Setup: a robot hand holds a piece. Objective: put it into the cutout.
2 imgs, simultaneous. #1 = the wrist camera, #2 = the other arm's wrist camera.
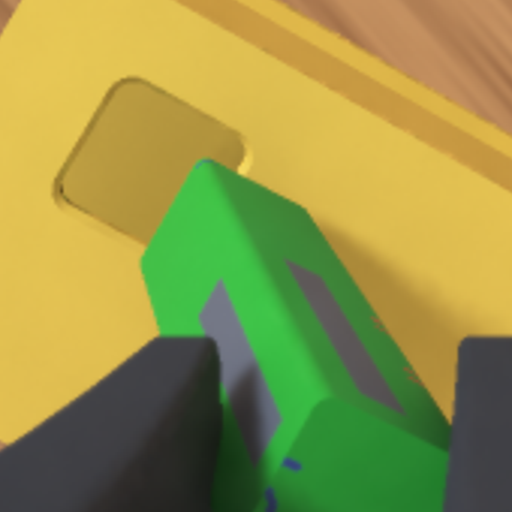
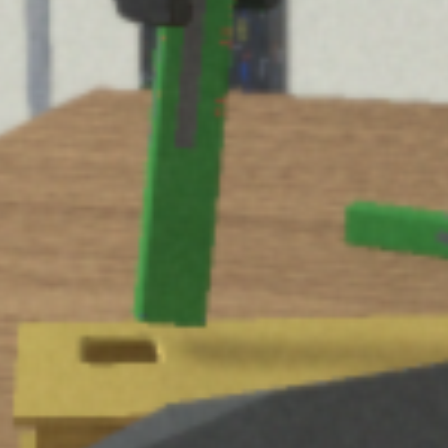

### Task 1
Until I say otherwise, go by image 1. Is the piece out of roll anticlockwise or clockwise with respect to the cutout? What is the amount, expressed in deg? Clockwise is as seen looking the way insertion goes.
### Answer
0 degrees
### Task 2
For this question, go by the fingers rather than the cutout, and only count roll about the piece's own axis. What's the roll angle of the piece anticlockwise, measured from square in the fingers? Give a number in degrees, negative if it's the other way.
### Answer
-31
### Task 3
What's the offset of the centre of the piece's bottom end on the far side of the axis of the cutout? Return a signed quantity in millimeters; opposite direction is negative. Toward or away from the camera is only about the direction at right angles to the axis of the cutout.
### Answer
3
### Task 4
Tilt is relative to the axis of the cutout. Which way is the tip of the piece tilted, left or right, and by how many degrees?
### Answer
Left, 8 degrees
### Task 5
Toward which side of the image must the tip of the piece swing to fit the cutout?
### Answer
Right
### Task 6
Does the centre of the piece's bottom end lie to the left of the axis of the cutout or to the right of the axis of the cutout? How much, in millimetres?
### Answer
Right, 8 mm
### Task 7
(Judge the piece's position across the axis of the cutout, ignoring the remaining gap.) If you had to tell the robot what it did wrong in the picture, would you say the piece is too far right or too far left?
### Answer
I'd say it's too far right.
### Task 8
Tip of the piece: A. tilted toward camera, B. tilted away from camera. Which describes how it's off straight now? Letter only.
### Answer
B
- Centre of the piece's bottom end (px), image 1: (225, 240)
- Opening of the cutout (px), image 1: (152, 173)
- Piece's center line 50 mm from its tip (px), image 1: (310, 420)
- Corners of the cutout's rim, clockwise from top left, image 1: (125, 76), (253, 148), (179, 267), (51, 198)
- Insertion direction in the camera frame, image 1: [-0.09, -0.20, 0.97]
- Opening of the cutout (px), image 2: (120, 349)
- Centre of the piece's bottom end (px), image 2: (168, 319)
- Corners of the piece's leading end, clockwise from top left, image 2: (132, 311), (197, 317), (206, 328), (137, 322)
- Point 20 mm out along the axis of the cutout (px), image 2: (121, 243)
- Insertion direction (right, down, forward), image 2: [0.05, 0.96, 0.27]
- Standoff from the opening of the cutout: 6 mm
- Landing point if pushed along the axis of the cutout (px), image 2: (167, 349)
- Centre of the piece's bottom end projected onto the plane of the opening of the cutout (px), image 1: (227, 220)
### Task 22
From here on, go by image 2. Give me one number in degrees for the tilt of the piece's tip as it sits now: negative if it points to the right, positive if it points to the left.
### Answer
+5°
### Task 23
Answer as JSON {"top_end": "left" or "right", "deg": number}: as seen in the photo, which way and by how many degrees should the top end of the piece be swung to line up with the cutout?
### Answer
{"top_end": "left", "deg": 5}
